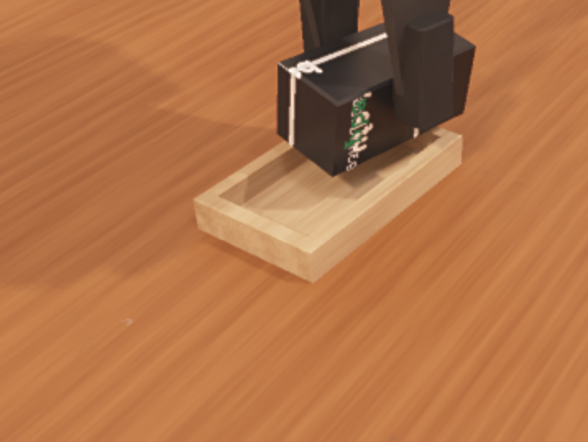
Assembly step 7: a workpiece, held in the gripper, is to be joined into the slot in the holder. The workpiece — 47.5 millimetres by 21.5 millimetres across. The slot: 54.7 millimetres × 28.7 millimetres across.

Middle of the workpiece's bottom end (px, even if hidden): (373, 125)
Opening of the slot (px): (334, 164)
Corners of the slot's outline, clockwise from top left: (217, 196), (356, 105), (441, 136), (308, 237)
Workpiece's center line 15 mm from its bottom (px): (378, 76)
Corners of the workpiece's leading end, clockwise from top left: (280, 136), (409, 80), (459, 115), (332, 177)
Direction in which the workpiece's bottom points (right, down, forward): [-0.15, 0.69, 0.71]
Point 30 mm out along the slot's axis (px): (326, 56)
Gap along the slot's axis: 3.7 mm
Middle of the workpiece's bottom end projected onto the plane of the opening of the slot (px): (373, 137)

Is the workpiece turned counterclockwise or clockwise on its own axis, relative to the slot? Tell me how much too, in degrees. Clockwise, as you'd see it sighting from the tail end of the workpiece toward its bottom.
10° clockwise

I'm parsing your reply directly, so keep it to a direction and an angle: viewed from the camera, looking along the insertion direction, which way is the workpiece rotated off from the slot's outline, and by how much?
clockwise 10°

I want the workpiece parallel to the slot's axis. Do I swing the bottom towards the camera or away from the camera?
Towards

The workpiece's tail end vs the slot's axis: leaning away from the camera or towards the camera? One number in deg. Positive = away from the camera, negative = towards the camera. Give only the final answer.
-6

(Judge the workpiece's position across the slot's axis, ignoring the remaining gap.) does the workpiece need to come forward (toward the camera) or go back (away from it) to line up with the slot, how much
forward, 12.7 mm

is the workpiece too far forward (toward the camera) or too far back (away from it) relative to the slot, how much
too far back, 12.7 mm

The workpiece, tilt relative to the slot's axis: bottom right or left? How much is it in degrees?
7° left

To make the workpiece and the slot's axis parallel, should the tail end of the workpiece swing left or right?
Left
